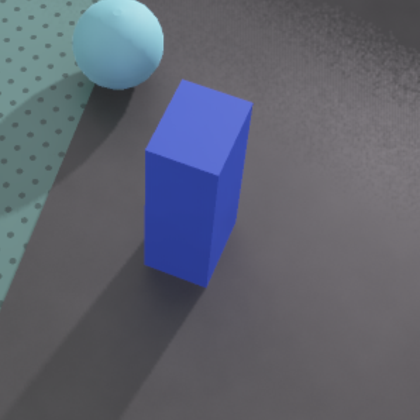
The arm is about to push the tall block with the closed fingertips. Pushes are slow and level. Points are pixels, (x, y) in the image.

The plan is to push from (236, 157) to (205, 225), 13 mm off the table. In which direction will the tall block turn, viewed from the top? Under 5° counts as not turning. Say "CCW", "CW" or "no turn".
CW
